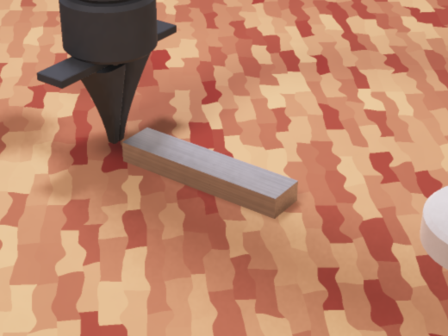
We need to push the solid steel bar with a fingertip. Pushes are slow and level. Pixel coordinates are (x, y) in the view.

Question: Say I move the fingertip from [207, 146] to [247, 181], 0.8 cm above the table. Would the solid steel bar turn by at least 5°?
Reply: Yes.
